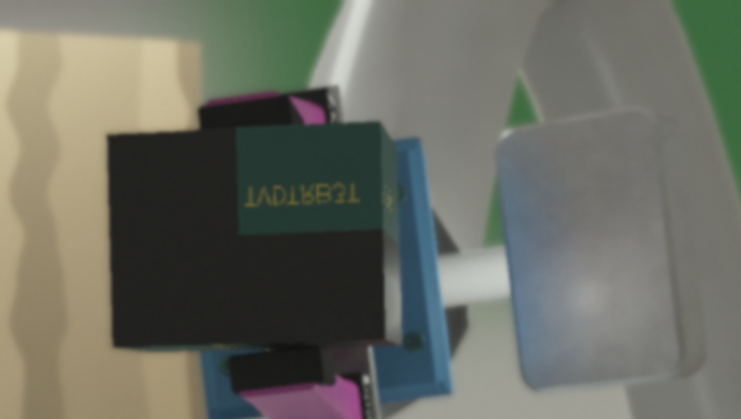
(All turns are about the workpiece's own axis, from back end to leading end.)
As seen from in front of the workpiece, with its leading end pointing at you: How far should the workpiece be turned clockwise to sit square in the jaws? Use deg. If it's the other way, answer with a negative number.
-5.6
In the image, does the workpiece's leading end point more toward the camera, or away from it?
Toward
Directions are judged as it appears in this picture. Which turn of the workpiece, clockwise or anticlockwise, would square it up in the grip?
Anticlockwise
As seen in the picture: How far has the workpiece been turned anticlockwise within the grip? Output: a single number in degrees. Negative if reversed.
-5.6
